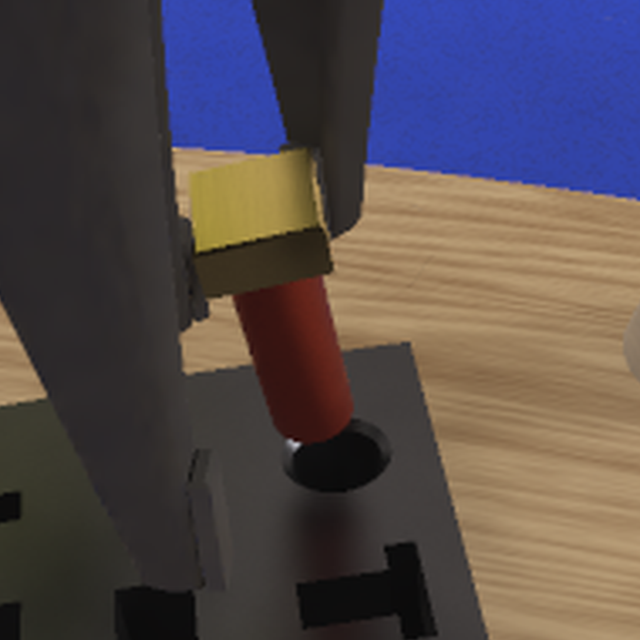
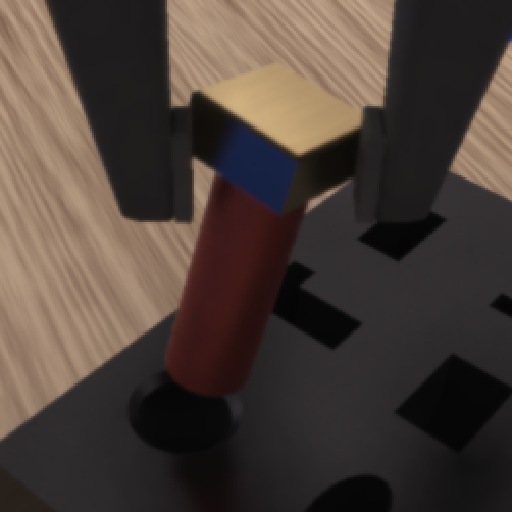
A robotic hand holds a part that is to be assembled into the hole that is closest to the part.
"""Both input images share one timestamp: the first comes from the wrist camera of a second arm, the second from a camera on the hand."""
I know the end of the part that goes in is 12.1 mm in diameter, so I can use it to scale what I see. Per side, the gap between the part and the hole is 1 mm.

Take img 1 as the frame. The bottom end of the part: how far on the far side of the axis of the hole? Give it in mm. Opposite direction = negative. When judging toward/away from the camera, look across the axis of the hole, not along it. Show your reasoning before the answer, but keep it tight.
Img 1: leading end at (313, 414), hole at (336, 454)
Img 2: leading end at (205, 370), hole at (184, 409)
Let g be the gap along the axis, d the offset away from img 1's camera, and s the offset to the right in img 1
s ≈ -2.6 mm
In img 1 it looks 6.2 mm out along the axis: 0.73 g + 0.68 d + 0.01 s = 6.2
In img 2 it looks 5.6 mm out along the axis: 0.66 g - 0.55 d + 0.52 s = 5.6
Solving: g = 9.6 mm, d = -1.1 mm
So: -1.1
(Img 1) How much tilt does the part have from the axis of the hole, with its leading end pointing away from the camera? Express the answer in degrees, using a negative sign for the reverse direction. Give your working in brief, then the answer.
If it were straight, the part would be seen about 49° from end-on
It's seen about 40° from end-on
Its upper end leans 49 - 40 = 9° toward the camera, so its leading end points away from the camera
So: +9
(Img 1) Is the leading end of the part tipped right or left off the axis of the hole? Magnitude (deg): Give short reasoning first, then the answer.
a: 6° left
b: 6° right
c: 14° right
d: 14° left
Leading end at (313, 414)
30 mm back along its center line: (273, 273)
If it were straight, that would be at (293, 245)
The difference has a component of 22.6 px left
At about 7.74 px/mm, that's 22.6 / 7.74 = 2.9 mm
Its upper end leans asin(2.9 / 30) = 6° that way, so its leading end points right
So: b
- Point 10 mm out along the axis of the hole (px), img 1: (330, 404)
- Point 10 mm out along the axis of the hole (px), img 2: (186, 362)
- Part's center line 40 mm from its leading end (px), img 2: (279, 130)
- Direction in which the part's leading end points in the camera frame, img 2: [-0.23, 0.76, 0.60]
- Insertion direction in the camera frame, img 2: [-0.05, 0.75, 0.66]
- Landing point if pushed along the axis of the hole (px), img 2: (203, 415)
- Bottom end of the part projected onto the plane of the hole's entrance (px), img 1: (319, 461)
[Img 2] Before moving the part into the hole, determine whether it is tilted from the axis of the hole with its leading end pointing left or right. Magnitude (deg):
Left, 11°
